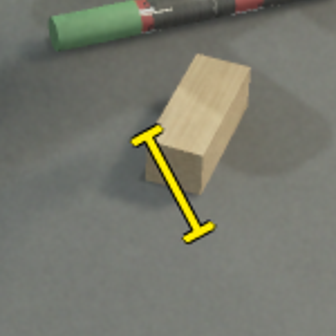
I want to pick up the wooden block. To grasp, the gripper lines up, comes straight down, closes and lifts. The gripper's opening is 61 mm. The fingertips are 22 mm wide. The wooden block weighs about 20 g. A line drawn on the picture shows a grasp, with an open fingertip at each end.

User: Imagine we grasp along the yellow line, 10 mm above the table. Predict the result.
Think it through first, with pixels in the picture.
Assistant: Open fingertips: [146, 135] and [198, 232]
Way in: a finger hits the wooden block at [169, 102].
Answer: A finger hits the wooden block on the way in.
